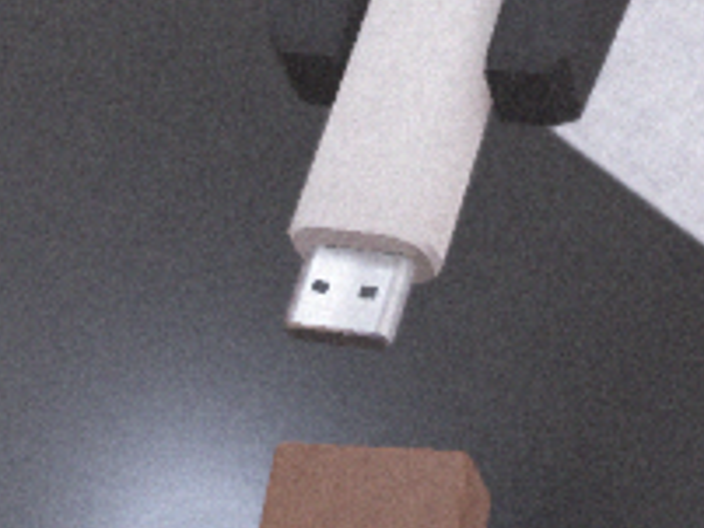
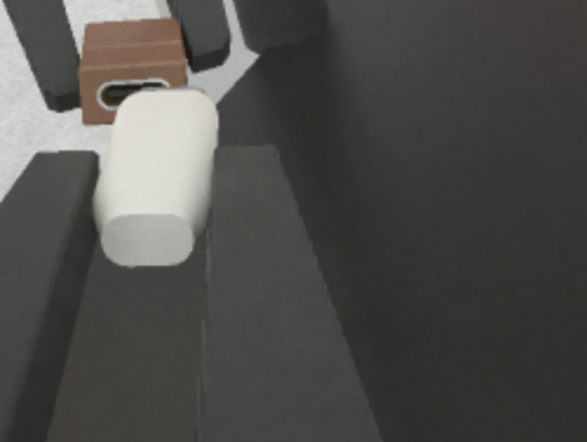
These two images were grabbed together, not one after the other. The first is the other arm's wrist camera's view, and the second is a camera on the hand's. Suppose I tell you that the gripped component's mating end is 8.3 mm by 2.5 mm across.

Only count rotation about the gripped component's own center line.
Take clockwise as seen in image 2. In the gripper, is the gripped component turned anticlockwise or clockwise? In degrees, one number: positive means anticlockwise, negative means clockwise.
0
